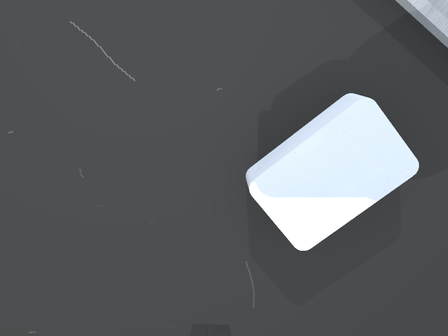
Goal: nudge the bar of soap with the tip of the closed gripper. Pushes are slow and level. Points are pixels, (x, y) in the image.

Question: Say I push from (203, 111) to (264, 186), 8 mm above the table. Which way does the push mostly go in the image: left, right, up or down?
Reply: down

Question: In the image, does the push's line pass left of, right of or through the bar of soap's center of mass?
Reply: Left of it

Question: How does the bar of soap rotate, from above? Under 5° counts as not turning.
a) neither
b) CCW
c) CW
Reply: b
